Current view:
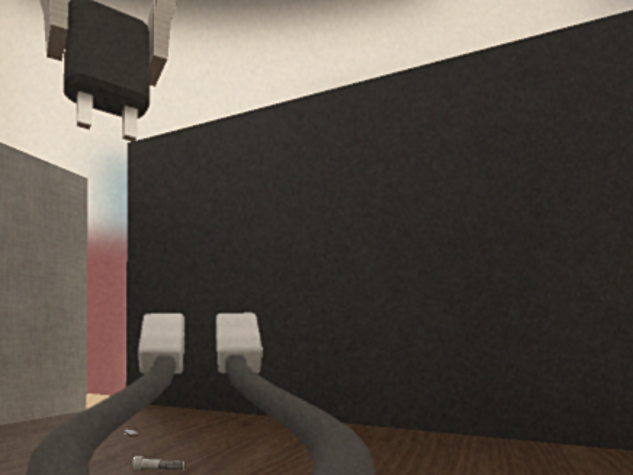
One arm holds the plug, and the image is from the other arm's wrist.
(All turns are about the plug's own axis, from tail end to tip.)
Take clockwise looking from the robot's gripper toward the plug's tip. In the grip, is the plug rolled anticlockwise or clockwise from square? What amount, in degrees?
Anticlockwise, 4°
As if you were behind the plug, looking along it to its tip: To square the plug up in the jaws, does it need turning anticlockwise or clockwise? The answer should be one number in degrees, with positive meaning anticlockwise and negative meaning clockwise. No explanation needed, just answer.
-4
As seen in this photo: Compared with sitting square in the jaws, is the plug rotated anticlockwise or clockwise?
Clockwise
